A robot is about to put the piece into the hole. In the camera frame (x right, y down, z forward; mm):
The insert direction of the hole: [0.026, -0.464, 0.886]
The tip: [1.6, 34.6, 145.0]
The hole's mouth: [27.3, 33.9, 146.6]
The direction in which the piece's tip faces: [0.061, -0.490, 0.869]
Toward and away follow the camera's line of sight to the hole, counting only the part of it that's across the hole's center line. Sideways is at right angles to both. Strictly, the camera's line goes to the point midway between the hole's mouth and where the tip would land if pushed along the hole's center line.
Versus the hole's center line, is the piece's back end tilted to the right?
No
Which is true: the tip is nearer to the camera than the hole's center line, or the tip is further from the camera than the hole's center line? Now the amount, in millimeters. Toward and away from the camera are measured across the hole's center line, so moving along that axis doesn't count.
Nearer, 3.1 mm
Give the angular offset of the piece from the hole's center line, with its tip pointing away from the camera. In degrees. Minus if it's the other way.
-2
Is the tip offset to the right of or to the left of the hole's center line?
Left
